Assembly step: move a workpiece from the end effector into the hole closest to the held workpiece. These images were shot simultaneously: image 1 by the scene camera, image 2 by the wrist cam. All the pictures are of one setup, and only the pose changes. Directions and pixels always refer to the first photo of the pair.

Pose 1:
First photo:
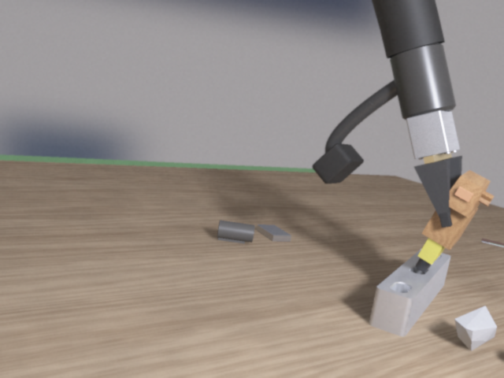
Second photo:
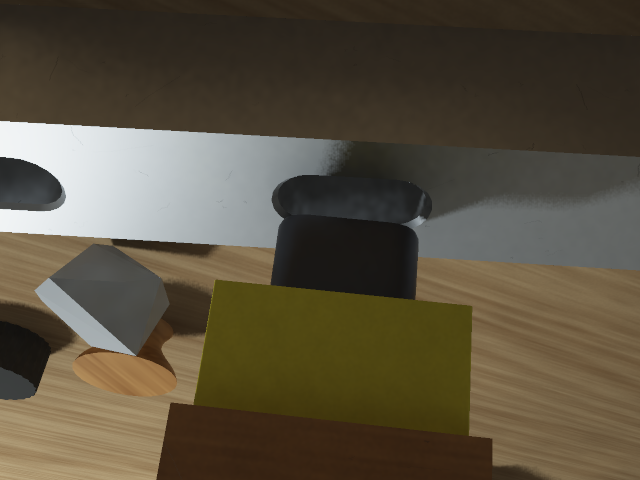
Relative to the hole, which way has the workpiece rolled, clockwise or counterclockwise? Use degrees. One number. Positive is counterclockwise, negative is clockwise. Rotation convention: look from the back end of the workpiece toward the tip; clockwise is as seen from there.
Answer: 0.0
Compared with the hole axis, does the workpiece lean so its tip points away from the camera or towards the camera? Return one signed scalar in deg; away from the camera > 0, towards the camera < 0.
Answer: +5.3
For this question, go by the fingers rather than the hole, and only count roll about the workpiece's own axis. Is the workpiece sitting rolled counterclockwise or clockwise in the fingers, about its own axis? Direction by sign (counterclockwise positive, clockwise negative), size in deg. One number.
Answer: +0.4
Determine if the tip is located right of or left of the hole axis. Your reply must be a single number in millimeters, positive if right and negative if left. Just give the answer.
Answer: +2
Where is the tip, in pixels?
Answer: (422, 266)
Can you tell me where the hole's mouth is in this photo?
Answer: (419, 269)

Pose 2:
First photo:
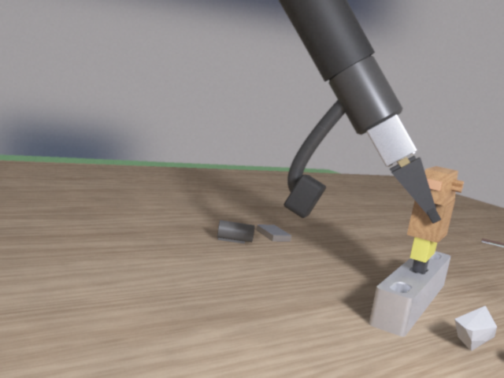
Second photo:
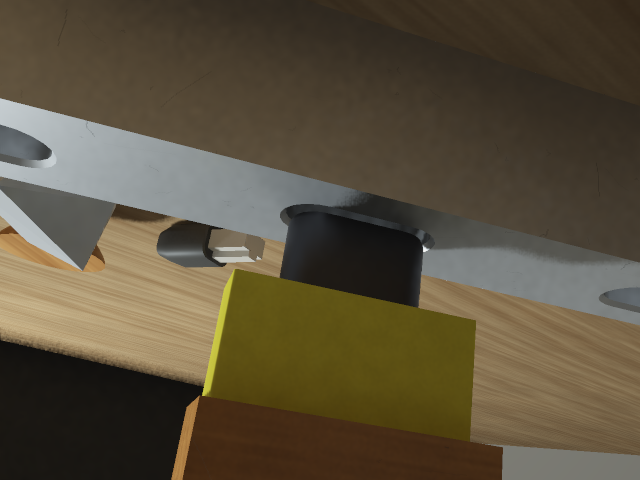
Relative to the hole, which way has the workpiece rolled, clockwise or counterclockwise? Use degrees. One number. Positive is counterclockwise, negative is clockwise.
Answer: 0.0
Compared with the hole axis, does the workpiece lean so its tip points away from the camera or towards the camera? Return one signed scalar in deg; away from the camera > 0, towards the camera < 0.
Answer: -0.3
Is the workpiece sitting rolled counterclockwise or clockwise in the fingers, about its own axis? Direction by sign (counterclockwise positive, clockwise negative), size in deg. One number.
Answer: -15.6
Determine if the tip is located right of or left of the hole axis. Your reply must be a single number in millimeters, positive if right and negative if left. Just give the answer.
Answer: 0
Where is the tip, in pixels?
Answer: (419, 269)
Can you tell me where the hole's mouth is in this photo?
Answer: (419, 269)

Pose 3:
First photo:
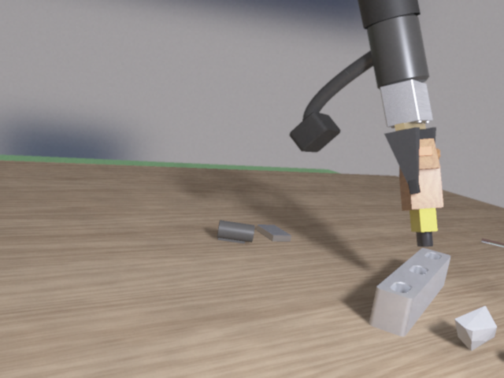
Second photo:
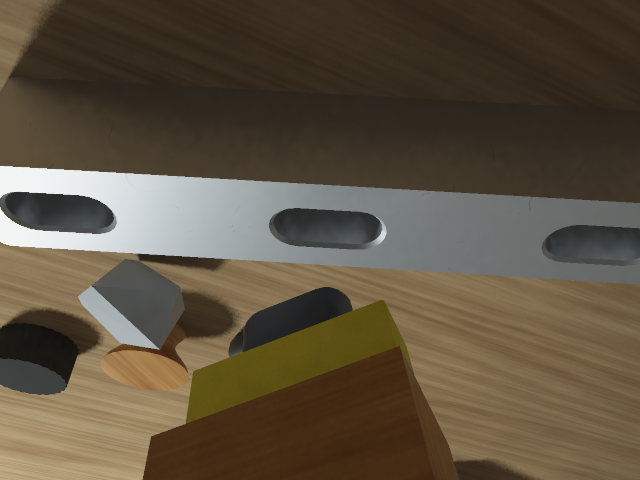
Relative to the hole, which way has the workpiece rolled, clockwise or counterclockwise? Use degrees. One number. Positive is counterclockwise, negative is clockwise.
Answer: +24.3
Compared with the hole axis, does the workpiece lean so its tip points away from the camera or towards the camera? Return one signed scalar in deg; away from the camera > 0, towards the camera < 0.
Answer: -10.5
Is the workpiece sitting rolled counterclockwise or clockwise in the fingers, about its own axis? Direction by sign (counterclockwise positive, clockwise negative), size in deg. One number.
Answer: +25.5
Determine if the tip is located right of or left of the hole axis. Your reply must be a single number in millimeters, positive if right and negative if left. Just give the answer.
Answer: +1
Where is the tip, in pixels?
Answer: (425, 246)
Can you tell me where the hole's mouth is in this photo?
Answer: (419, 269)

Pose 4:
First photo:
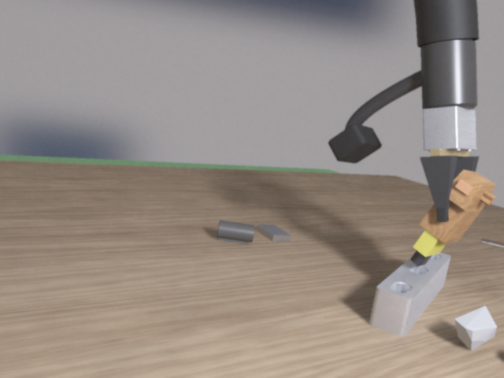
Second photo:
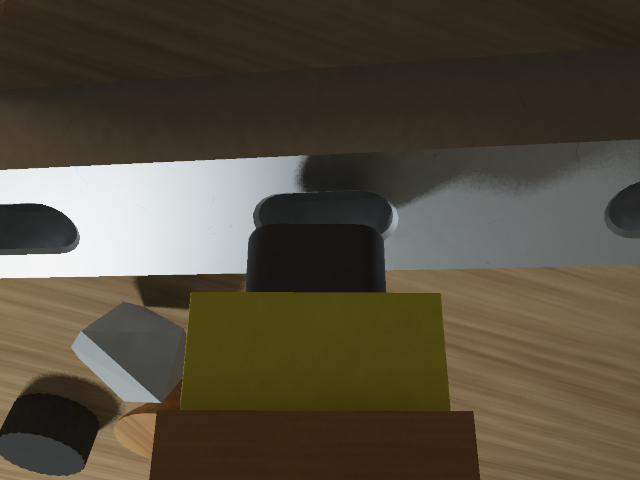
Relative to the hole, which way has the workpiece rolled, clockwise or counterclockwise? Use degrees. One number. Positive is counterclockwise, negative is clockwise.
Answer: -8.3
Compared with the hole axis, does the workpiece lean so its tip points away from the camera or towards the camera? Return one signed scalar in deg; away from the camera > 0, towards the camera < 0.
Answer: +1.6
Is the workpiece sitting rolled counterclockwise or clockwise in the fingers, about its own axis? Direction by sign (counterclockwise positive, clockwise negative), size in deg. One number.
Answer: -0.5
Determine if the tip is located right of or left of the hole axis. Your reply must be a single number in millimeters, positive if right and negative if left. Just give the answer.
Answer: -3
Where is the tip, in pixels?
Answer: (417, 261)
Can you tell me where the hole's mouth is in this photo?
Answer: (419, 269)

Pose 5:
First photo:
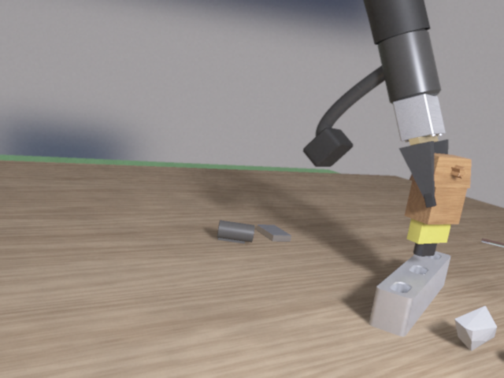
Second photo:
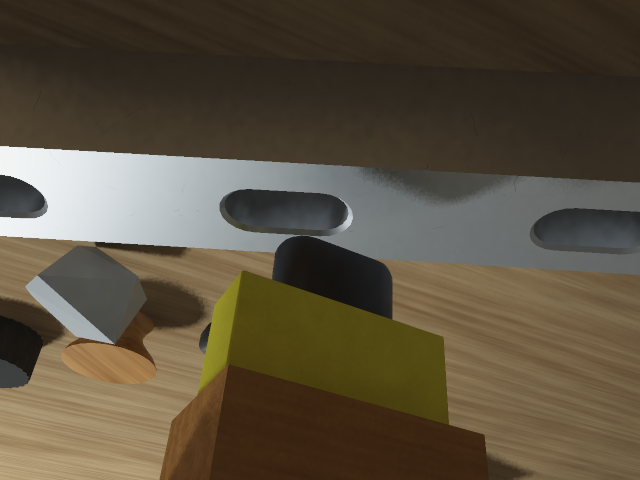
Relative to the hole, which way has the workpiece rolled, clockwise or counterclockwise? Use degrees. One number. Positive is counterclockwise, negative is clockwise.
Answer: -27.0
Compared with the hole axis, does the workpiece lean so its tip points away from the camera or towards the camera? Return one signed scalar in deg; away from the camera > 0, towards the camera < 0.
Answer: 0.0
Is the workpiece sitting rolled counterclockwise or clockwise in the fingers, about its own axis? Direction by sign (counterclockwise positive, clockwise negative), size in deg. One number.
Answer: -27.0
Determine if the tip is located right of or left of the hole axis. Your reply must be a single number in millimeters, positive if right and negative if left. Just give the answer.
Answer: +1
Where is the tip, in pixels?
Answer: (423, 254)
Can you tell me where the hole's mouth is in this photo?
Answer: (419, 269)
